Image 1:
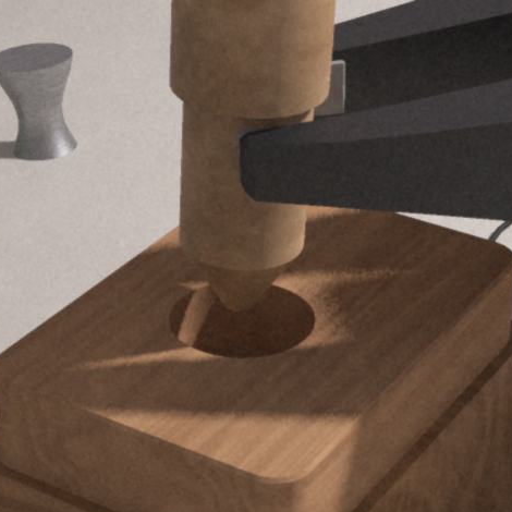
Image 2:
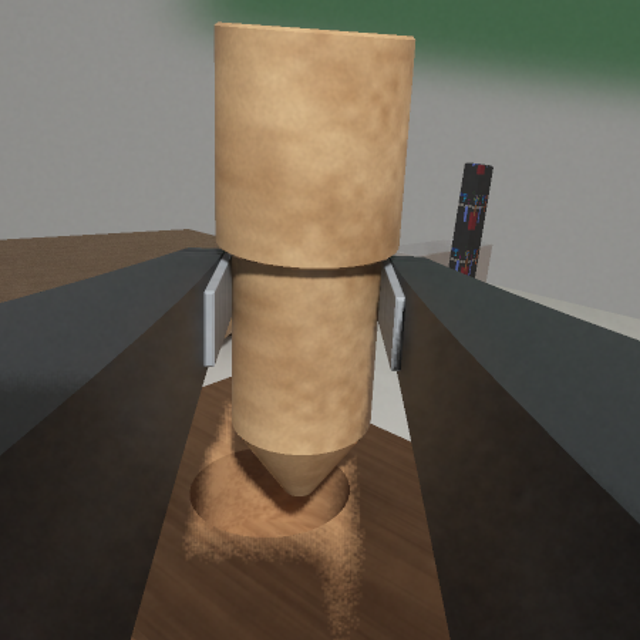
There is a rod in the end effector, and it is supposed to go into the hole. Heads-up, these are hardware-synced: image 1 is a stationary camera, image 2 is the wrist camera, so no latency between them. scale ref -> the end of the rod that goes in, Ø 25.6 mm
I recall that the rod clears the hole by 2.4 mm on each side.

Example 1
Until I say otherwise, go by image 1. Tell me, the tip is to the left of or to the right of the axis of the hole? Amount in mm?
left, 0.9 mm
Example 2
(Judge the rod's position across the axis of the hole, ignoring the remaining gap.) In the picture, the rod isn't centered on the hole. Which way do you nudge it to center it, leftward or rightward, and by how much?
Rightward, 0.9 mm
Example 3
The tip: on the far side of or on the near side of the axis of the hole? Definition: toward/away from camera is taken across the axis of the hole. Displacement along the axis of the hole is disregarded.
far side
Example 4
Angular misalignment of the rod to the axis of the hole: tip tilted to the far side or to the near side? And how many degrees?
0°
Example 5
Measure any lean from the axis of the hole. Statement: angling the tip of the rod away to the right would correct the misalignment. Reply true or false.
true
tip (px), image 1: [238, 303]
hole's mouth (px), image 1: [242, 318]
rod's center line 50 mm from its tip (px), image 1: [249, 83]
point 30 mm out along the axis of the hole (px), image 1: [243, 189]
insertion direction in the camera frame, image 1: [-0.01, 0.85, 0.52]
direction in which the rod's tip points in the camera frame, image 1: [-0.05, 0.85, 0.52]
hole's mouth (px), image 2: [271, 487]
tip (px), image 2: [299, 487]
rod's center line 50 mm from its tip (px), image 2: [308, 237]
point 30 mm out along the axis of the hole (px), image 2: [275, 341]
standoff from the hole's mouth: 0.3 mm
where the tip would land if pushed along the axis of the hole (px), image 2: [299, 488]
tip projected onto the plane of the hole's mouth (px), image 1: [237, 304]
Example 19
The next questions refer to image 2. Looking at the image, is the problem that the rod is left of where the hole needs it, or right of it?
It's right of it.
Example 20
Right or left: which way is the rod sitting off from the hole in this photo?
right
